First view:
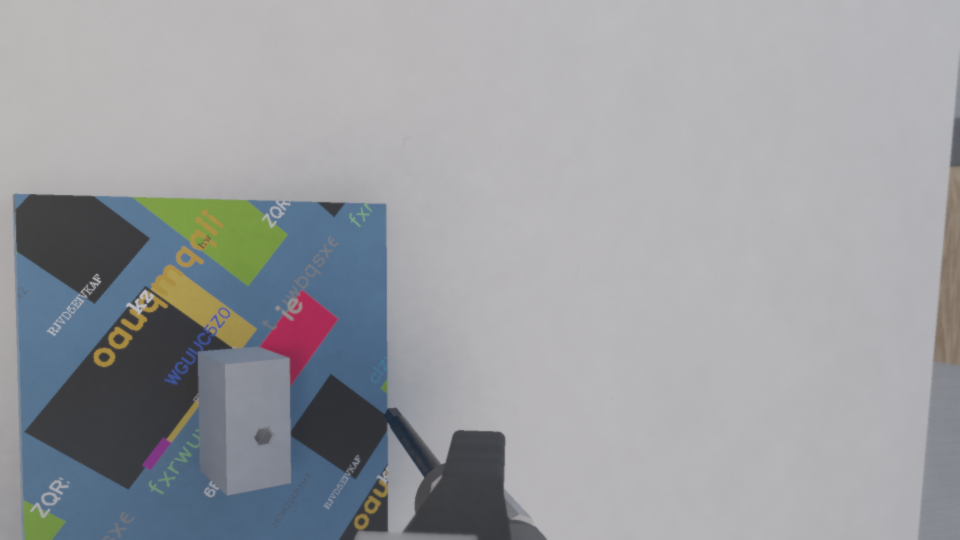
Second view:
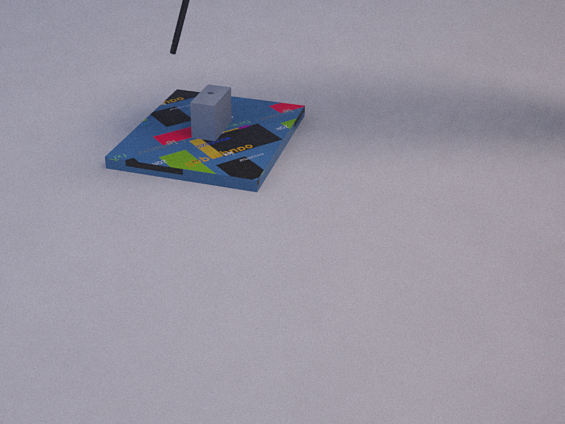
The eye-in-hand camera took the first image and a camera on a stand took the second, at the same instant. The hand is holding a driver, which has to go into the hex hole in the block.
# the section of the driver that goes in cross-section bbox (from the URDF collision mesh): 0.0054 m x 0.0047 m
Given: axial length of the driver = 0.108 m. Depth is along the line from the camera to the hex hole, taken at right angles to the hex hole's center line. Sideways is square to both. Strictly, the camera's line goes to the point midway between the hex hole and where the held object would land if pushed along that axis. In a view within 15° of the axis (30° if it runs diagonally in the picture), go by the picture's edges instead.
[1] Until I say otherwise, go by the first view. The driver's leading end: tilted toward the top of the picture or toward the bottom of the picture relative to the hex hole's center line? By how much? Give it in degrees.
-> 11 deg up
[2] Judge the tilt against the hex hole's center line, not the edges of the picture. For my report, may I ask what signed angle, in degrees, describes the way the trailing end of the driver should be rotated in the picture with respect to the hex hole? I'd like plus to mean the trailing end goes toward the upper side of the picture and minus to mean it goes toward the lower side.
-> +11°
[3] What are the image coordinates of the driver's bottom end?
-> (391,414)
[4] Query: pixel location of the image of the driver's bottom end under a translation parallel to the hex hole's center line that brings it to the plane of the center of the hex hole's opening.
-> (343,395)
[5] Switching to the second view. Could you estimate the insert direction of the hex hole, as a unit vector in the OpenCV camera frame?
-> [-0.02, 0.85, 0.52]
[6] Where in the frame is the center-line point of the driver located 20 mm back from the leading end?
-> (178,30)
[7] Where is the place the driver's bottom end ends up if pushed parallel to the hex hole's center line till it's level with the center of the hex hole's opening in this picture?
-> (175,93)
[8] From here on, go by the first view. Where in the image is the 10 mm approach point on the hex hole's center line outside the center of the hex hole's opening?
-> (274,444)
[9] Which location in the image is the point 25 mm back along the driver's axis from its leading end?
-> (409,439)
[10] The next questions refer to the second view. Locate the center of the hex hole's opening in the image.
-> (210,92)
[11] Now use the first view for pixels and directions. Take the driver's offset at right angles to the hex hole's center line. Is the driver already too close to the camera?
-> No
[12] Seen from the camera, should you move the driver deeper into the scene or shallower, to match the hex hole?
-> Shallower
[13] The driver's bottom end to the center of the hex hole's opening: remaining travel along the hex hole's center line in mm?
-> 35.1 mm
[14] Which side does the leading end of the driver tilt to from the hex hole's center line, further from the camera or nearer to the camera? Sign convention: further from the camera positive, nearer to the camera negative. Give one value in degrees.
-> +13
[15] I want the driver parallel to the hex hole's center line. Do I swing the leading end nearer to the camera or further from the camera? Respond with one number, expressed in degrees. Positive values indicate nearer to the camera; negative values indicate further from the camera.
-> +13
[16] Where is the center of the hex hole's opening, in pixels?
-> (264,437)
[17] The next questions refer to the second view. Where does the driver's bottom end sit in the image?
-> (172,53)
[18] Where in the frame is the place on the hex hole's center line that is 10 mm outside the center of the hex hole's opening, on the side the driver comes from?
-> (210,81)
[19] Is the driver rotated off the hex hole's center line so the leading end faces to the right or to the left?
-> Left
